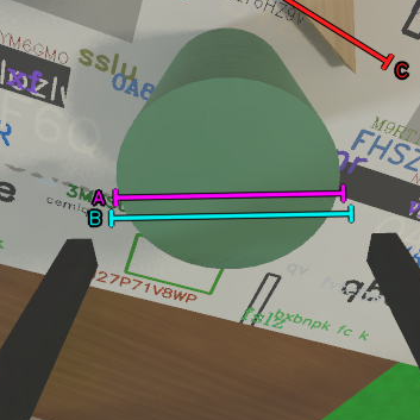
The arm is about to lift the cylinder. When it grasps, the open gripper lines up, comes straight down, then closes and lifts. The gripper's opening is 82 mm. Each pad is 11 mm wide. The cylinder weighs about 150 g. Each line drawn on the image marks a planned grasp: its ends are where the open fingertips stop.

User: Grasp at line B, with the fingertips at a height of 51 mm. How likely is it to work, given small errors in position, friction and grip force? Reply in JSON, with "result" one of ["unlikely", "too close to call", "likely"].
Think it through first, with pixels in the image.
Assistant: Open fingertips: (111, 218) and (351, 213)
Way in: clear.
The fingers overlap it by 26 mm from their tips.
They only catch its edge, so the first finger pushes it aside.
Answer: {"result": "unlikely"}
